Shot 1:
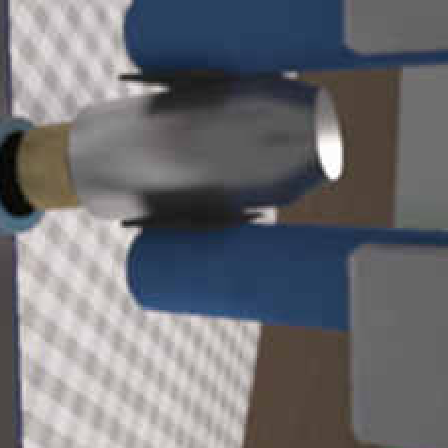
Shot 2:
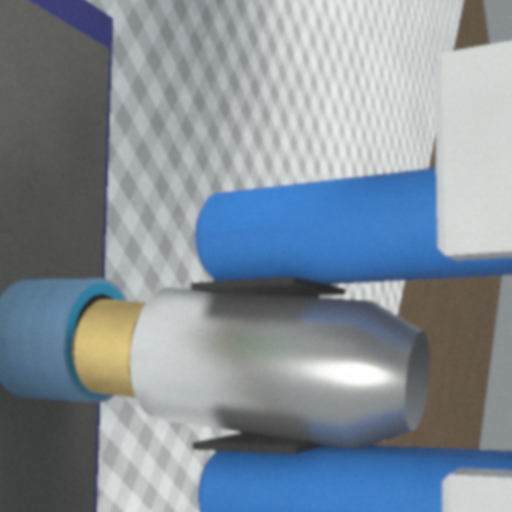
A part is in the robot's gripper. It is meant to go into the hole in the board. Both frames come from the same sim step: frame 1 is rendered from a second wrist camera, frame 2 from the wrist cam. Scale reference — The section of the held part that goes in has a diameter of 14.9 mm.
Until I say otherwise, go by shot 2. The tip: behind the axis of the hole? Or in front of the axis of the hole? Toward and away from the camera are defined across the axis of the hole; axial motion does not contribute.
In front

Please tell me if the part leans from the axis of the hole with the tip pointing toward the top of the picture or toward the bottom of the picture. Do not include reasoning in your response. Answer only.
Up

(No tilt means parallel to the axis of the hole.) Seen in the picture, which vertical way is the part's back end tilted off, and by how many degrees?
Down, 4°

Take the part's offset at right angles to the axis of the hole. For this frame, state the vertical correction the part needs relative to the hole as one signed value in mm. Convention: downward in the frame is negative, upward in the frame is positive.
+0.8 mm
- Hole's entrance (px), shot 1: (20, 174)
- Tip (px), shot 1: (34, 169)
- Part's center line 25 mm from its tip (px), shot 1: (160, 153)
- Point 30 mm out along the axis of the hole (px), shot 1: (178, 168)
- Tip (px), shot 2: (91, 344)
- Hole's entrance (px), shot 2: (101, 340)
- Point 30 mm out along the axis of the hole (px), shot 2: (269, 344)
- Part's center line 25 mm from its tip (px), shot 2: (231, 360)
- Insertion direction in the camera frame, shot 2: [-0.89, -0.02, 0.46]
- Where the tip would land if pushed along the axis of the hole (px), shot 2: (89, 344)
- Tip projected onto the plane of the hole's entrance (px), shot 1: (31, 169)
